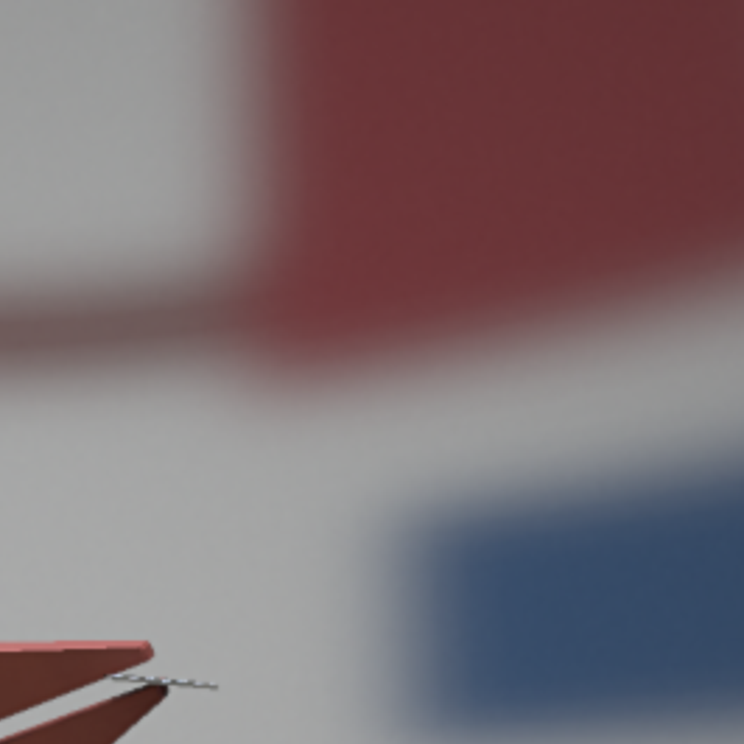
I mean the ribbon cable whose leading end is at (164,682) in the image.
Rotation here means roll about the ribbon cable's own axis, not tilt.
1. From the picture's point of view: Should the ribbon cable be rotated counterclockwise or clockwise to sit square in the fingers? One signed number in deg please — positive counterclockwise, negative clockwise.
29
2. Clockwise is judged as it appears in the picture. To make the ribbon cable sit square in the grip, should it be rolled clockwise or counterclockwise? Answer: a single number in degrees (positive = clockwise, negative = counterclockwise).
-29
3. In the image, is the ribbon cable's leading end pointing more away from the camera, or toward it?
Toward
